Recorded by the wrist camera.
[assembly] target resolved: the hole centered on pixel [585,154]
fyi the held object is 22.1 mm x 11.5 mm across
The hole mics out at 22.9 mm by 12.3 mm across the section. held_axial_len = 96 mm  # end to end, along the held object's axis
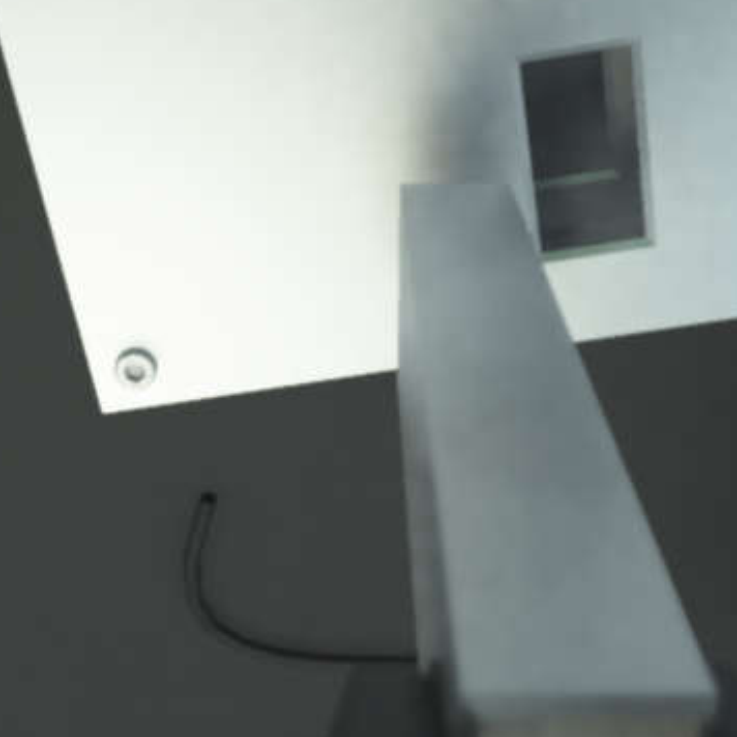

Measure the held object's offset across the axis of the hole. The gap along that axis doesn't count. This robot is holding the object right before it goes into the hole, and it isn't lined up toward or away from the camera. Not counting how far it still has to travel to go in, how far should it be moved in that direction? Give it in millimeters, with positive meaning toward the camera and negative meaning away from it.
+4.6 mm
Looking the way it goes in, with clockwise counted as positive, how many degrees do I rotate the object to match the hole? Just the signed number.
-9
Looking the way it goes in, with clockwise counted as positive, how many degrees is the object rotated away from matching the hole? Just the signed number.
+9
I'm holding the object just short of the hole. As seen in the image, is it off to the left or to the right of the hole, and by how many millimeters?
To the left, 18.0 mm
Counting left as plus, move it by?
-18.0 mm
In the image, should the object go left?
No
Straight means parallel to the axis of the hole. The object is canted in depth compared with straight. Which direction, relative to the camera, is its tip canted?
Away from the camera
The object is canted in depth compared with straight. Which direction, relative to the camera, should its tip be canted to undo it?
Toward the camera
